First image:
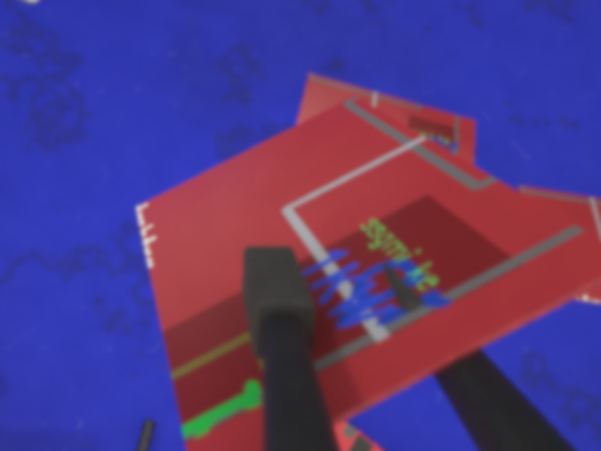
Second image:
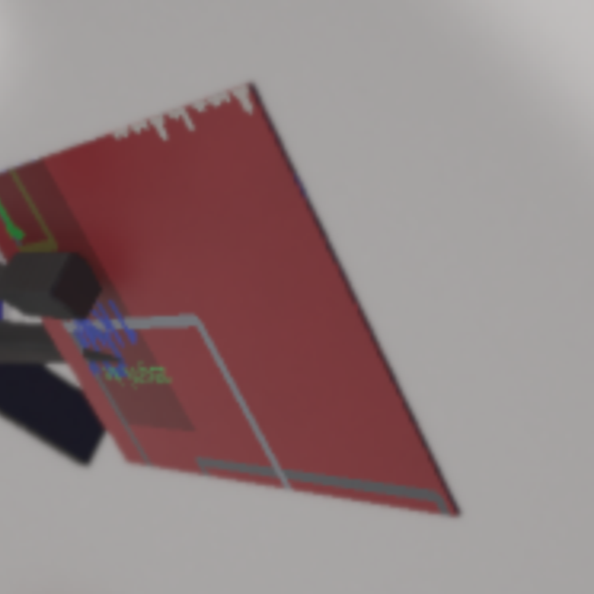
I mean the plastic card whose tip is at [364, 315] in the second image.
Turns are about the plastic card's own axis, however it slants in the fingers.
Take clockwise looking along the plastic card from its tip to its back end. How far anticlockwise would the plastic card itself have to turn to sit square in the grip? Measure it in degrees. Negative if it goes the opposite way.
+27

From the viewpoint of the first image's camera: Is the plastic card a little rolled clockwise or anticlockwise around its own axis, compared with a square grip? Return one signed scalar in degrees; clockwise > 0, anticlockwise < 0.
-27

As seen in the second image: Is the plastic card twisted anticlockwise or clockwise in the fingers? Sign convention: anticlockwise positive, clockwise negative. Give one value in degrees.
-27

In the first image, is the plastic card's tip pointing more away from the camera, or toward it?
Away

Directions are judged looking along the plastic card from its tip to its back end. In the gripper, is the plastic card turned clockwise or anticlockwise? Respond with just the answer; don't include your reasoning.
Clockwise
